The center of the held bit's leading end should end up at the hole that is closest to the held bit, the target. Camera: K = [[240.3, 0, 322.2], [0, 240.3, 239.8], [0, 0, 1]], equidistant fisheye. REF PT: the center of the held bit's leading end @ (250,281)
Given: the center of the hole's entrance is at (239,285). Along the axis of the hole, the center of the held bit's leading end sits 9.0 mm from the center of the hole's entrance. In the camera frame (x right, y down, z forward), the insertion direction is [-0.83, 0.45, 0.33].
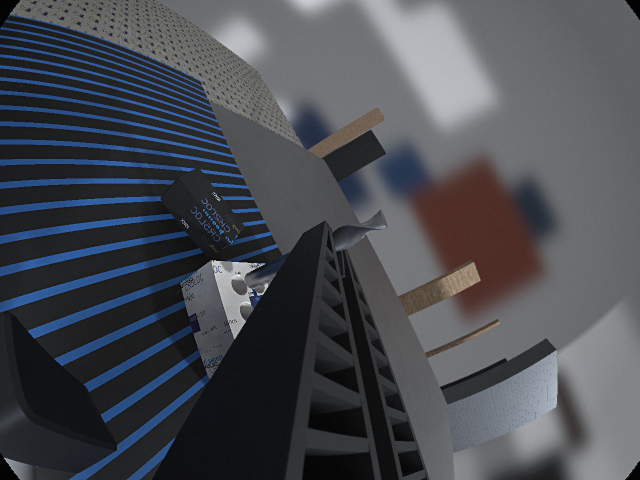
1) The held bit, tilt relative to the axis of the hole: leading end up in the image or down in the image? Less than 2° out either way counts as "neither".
up

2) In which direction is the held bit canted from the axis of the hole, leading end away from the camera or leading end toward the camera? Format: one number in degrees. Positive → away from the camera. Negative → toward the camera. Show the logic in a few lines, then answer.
Leading end at (250,281)
50 mm back along its center line: (312,252)
If it were straight, that would be at (315,245)
The difference has a component of 5.1 px toward the camera
At about 0.73 px/mm, that's 5.1 / 0.73 = 7.0 mm
Its tail end leans asin(7.0 / 50) = 8° that way, so its leading end points away from the camera
=> +8

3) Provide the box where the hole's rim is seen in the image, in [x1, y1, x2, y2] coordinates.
[231, 275, 247, 294]

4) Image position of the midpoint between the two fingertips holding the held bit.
(325,240)

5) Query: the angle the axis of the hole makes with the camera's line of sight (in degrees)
48

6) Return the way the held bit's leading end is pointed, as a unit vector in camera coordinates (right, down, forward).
[-0.80, 0.39, 0.46]

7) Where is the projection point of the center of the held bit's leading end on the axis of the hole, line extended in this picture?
(248,279)

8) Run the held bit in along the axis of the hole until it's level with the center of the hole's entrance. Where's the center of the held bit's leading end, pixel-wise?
(240,286)
